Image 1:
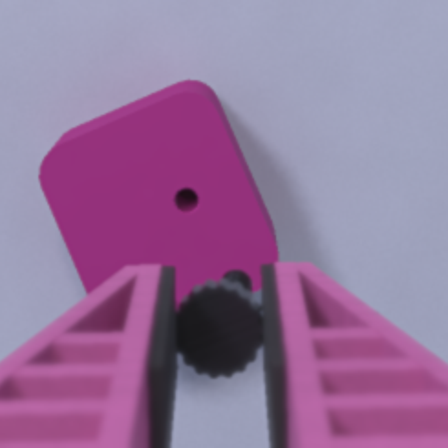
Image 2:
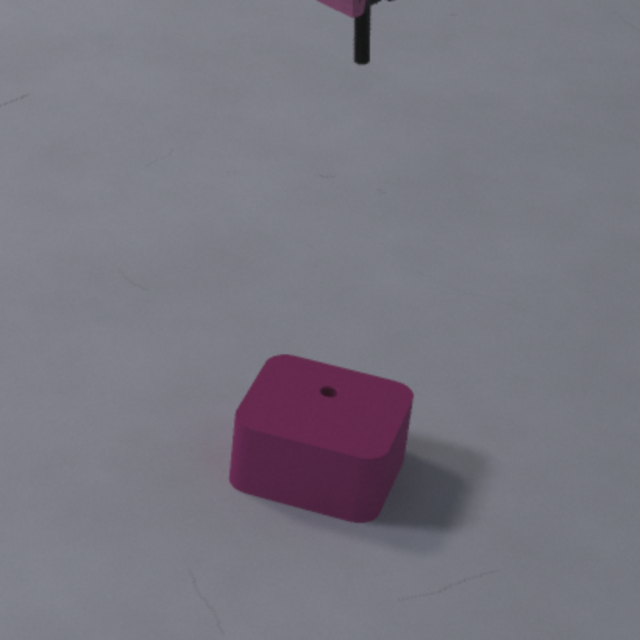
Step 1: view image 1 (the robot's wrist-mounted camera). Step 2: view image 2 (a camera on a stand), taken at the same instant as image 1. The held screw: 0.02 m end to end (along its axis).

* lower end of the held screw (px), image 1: (236, 285)
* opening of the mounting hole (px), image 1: (186, 200)
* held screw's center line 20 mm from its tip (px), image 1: (217, 331)
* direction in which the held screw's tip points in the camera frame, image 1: [0.13, 0.06, 0.99]
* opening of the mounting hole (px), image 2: (329, 391)
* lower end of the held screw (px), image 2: (361, 61)
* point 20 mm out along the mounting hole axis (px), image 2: (337, 327)
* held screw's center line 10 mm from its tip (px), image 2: (362, 24)
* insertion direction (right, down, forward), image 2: [-0.07, 0.85, 0.53]
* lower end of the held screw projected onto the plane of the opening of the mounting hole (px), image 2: (324, 364)
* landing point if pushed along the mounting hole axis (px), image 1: (232, 153)
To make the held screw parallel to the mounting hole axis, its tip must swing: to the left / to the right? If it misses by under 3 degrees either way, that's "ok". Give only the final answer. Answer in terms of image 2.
left
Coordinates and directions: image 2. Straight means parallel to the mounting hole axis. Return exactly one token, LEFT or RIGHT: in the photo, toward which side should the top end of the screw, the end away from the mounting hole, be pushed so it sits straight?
RIGHT
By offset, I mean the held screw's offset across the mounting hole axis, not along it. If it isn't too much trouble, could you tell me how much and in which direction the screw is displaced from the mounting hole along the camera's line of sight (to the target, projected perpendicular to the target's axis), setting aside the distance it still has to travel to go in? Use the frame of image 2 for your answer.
12.4 mm away from the camera
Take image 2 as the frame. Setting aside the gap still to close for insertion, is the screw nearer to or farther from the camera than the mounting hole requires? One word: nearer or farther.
farther
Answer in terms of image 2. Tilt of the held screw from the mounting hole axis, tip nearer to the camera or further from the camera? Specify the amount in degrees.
further, 4 degrees
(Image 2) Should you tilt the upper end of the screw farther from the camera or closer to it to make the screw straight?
farther
